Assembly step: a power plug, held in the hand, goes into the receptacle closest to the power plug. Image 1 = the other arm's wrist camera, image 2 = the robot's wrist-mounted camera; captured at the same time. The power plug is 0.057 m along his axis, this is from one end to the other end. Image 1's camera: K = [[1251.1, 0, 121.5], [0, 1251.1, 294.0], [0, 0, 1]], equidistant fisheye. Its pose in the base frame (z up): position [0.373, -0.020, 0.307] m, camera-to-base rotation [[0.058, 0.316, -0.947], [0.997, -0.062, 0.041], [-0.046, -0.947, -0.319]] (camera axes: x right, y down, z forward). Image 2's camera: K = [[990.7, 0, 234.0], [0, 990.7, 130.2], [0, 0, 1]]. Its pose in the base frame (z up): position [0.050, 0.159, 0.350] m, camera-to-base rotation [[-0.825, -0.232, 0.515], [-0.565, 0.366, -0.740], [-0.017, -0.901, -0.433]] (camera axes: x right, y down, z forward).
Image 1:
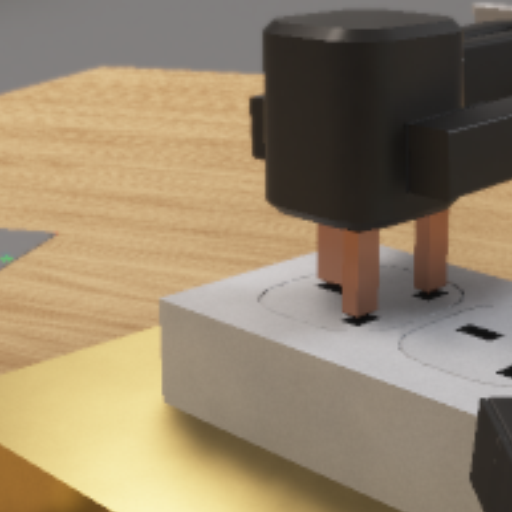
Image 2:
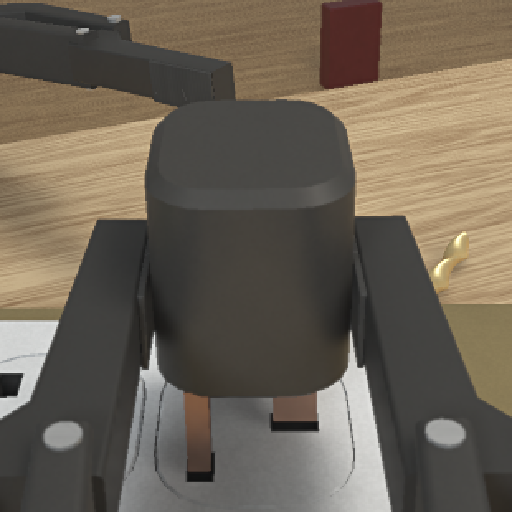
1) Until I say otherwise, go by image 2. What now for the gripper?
It's lined up and straight, so push it straight in.
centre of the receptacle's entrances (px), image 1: (362, 295)
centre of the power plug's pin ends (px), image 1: (362, 289)
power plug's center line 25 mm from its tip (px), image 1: (363, 174)
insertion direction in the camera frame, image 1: [0.05, 0.95, 0.32]
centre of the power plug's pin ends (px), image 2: (253, 416)
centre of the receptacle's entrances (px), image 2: (253, 422)
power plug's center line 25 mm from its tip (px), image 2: (252, 304)
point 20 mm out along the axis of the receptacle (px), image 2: (252, 335)
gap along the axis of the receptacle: 1.4 mm
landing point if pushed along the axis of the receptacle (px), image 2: (253, 421)
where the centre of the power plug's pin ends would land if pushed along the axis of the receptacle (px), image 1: (362, 296)

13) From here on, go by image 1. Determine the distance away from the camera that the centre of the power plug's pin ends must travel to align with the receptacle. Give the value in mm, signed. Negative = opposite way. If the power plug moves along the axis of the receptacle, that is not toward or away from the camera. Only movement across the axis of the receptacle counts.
0.1
